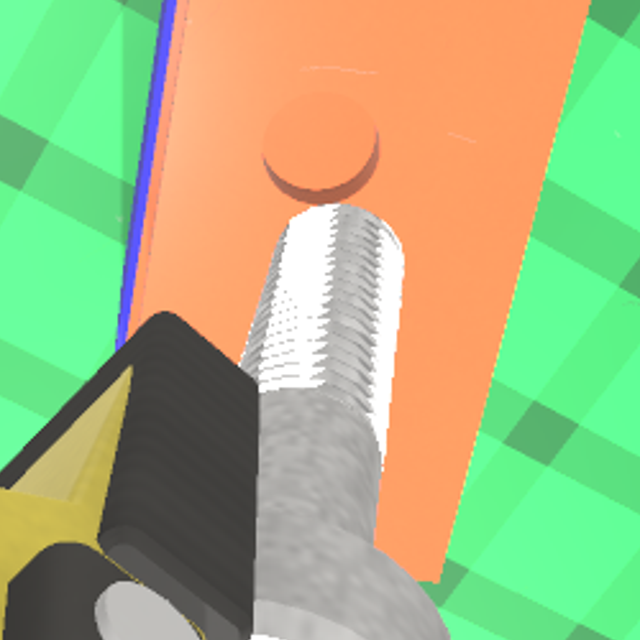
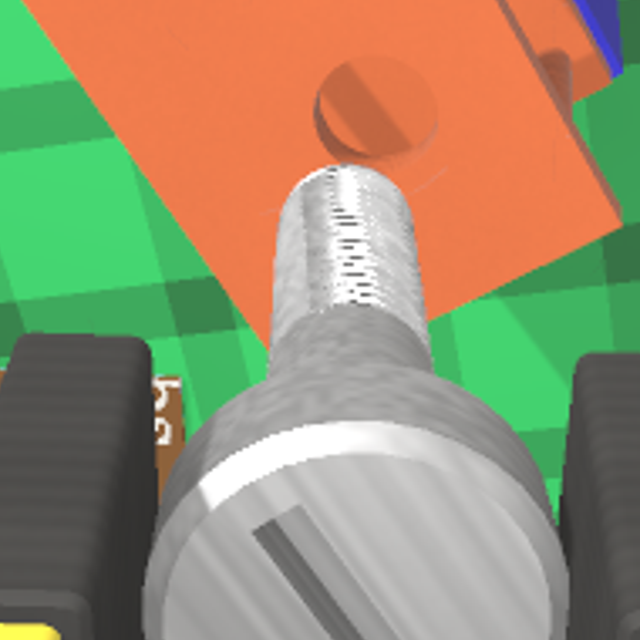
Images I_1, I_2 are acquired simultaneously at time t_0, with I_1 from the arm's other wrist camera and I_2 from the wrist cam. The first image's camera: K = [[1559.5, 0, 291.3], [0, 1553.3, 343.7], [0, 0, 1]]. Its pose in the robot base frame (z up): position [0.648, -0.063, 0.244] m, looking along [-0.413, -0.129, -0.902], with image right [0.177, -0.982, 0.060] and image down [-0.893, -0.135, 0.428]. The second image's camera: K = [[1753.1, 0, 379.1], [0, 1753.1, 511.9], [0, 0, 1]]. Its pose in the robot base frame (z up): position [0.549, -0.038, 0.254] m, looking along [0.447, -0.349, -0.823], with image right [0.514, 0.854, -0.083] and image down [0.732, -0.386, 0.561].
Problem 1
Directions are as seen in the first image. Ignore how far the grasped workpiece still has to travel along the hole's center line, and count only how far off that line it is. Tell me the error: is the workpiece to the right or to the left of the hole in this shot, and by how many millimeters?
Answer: To the left, 0.9 millimeters

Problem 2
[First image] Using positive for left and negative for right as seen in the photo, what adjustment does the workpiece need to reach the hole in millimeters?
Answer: -0.9 mm

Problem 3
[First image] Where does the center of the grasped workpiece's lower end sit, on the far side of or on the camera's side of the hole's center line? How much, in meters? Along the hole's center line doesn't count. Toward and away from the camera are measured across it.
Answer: Far side, 0.0008 m

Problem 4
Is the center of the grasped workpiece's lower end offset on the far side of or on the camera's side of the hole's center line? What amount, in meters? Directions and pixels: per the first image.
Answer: Far side, 0.0008 m

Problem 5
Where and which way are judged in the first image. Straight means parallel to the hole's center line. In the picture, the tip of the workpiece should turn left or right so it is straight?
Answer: left
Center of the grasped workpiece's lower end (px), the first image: (338, 261)
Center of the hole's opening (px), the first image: (321, 149)
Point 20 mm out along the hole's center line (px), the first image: (337, 215)
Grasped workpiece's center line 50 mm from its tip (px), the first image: (274, 586)
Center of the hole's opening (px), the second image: (375, 116)
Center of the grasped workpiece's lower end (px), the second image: (346, 227)
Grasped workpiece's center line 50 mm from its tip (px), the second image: (353, 478)
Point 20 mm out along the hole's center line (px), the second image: (357, 198)
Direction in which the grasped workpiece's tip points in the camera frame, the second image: [-0.03, -0.45, 0.89]
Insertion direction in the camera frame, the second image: [0.08, -0.56, 0.82]
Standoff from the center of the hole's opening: 0.0290 m
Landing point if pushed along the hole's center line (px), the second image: (374, 104)
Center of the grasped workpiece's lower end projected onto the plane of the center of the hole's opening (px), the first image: (314, 158)
